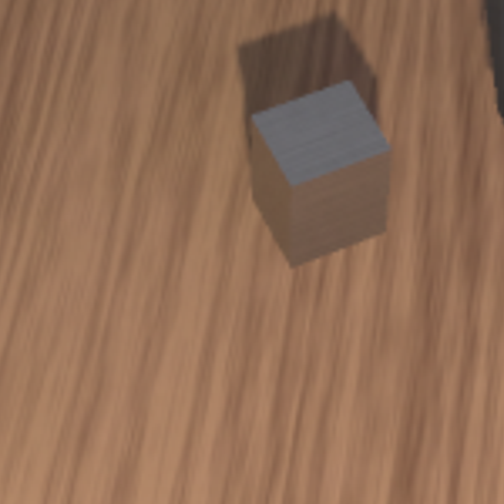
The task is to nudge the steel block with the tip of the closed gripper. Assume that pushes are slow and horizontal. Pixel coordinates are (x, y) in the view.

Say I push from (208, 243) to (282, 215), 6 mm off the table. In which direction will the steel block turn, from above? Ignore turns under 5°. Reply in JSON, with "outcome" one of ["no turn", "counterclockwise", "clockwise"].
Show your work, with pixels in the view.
In the view, it goes mostly right.
The center of mass is at (320, 175). Projected to the push's height, it's at (319, 201).
The push's line passes through the center of mass.
Pushing right, through the center of mass, slides it with almost no turn.
Answer: {"outcome": "no turn"}
